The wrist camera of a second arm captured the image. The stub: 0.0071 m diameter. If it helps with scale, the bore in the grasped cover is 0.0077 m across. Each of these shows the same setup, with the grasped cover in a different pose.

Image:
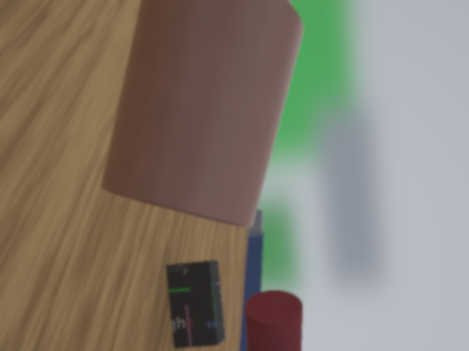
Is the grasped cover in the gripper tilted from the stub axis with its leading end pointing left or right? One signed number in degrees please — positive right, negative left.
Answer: -18
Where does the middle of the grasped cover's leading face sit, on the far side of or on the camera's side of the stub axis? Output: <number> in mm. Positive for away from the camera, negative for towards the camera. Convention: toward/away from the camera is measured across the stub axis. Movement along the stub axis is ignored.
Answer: 4.6

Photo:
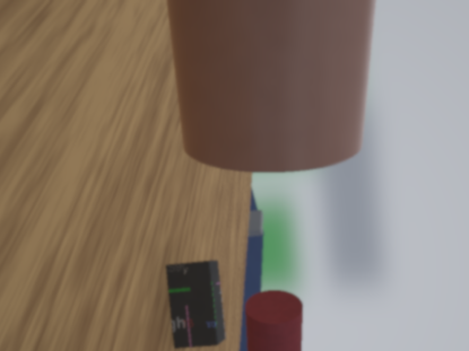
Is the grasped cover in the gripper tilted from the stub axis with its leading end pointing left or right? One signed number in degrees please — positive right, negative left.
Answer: 0
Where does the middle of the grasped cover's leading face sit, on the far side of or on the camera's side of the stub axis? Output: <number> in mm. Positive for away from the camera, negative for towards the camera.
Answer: 0.0

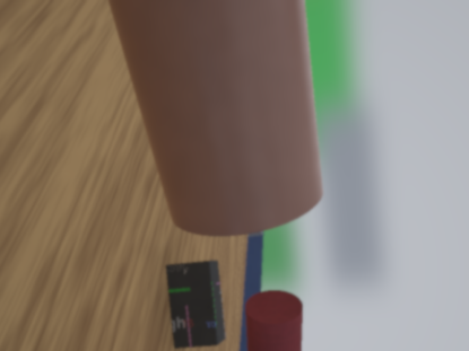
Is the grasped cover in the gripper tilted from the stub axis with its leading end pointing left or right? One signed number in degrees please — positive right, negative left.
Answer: 8
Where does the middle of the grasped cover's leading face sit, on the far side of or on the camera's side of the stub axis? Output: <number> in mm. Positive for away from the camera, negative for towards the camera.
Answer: 3.4

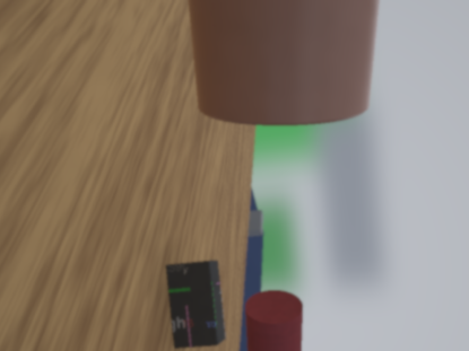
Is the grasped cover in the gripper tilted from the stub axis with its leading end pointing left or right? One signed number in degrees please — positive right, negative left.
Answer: 0
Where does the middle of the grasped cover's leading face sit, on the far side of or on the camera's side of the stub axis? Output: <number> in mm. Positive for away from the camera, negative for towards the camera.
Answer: 4.0

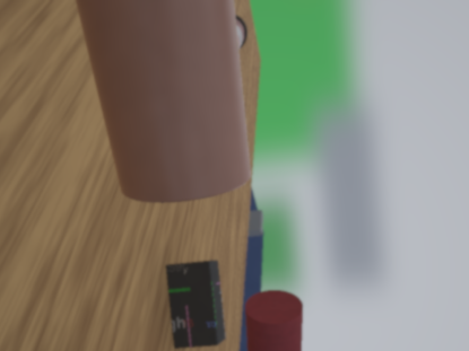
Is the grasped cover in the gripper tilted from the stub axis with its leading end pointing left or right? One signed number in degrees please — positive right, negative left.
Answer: 3
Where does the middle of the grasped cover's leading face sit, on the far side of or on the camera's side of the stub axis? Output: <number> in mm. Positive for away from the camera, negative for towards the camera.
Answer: 14.7

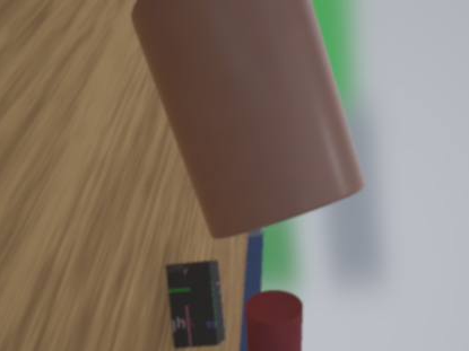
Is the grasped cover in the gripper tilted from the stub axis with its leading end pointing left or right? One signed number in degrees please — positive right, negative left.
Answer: 19
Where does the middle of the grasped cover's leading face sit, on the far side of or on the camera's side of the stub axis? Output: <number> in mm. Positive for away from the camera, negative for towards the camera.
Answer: 0.4

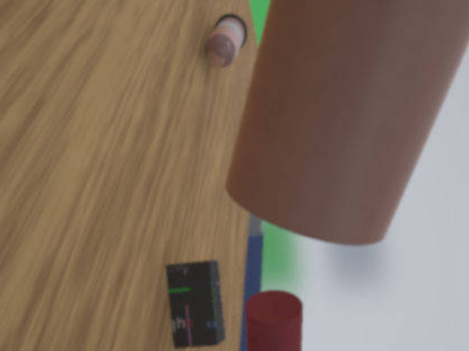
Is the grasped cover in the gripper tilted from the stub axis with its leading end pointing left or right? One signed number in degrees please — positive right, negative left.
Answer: -17
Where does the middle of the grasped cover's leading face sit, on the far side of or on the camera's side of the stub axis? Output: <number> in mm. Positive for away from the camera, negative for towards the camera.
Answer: -0.8

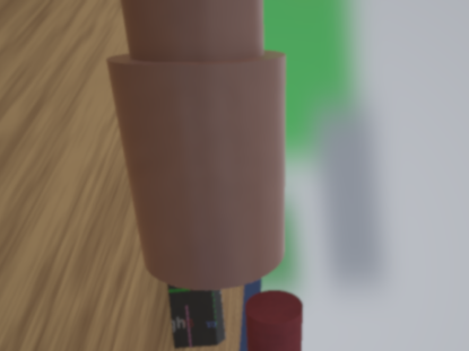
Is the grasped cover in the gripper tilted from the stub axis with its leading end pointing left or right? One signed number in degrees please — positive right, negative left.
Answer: 0
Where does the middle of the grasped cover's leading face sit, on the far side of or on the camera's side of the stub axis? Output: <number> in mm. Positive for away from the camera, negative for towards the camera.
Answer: 5.2
